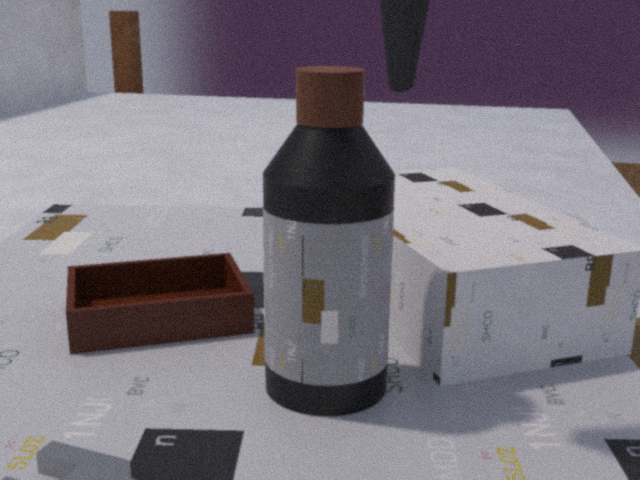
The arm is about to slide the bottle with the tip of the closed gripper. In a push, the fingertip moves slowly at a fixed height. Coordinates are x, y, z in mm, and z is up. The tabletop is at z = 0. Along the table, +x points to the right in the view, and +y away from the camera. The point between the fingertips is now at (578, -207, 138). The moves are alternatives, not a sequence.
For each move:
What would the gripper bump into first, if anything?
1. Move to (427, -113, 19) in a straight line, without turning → The bottle
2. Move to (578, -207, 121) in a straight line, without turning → Nothing
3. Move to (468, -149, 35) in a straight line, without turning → The bottle
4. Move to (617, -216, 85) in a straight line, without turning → Nothing
